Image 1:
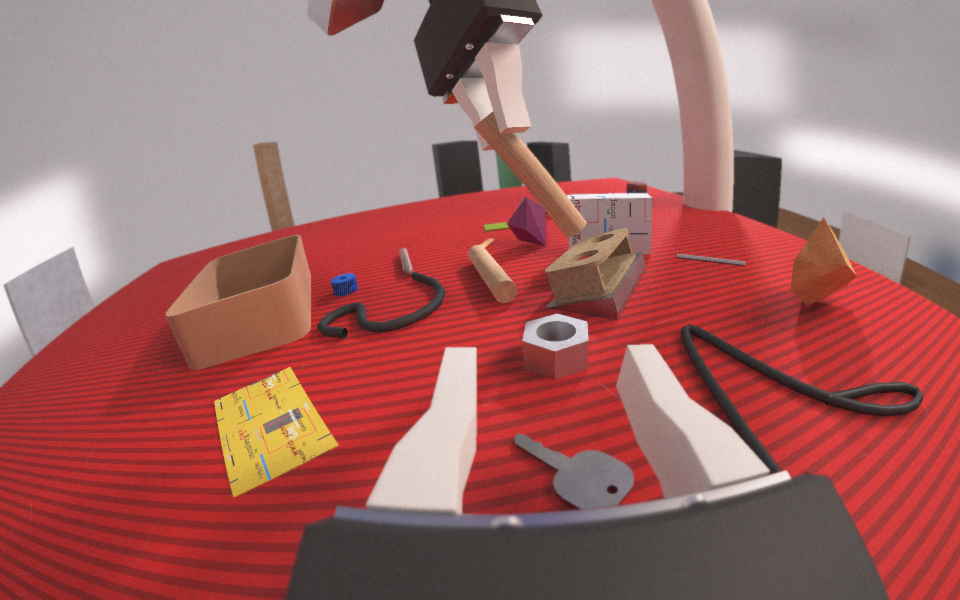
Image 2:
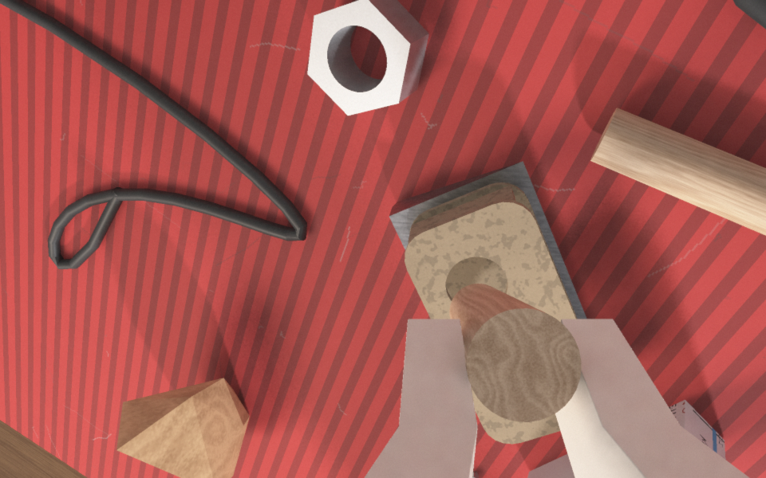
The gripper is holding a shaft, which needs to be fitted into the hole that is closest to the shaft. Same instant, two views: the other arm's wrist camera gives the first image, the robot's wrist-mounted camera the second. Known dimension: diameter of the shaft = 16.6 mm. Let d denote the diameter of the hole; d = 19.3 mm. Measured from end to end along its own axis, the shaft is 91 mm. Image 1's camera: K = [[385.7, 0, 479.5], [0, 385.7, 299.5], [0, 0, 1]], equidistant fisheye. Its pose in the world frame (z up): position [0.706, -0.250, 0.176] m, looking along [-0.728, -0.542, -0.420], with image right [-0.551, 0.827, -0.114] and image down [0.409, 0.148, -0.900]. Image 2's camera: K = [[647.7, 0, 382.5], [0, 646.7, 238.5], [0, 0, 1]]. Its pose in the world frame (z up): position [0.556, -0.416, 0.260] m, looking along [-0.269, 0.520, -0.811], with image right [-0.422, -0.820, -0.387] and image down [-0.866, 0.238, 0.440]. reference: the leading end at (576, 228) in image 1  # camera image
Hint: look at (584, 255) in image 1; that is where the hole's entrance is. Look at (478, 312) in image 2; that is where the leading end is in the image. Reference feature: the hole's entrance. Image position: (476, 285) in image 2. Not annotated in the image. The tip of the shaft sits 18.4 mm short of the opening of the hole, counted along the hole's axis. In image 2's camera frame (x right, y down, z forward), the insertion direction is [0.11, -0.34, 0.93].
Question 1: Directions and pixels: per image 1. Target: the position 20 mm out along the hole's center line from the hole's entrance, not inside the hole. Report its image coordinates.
(575, 226)

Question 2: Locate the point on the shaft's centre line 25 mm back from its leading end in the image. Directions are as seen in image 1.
(553, 199)

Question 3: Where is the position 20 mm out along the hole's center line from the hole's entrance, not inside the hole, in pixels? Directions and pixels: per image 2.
(478, 314)

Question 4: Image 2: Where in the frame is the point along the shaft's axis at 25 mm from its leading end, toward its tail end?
(485, 320)

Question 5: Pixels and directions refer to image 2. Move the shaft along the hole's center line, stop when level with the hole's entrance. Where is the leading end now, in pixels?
(477, 285)

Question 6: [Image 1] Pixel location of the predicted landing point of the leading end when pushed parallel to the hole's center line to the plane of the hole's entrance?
(584, 255)

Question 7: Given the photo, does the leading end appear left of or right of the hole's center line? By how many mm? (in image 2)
0 mm

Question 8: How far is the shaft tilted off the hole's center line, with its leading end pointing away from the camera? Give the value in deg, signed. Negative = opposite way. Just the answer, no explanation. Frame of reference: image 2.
22

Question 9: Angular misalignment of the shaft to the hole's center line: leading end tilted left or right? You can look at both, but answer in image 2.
left
